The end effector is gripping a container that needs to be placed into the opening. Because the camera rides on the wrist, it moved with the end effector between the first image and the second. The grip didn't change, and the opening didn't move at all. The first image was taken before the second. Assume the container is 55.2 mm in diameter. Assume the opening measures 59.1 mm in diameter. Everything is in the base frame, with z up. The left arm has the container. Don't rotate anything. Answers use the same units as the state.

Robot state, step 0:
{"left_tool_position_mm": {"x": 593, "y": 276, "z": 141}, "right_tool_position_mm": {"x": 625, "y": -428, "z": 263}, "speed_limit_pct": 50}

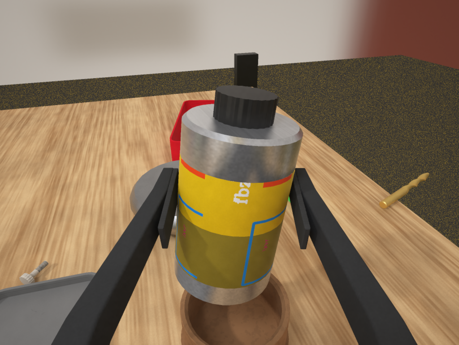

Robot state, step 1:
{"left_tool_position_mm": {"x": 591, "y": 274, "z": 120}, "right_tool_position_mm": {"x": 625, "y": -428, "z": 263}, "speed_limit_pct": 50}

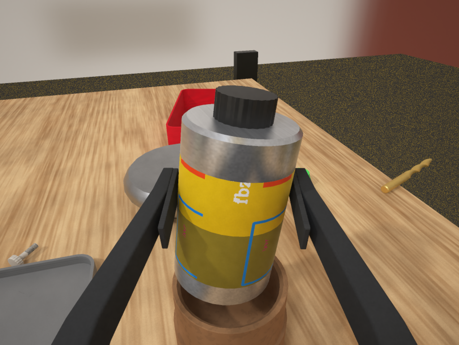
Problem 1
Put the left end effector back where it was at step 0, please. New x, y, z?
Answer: {"x": 593, "y": 276, "z": 141}
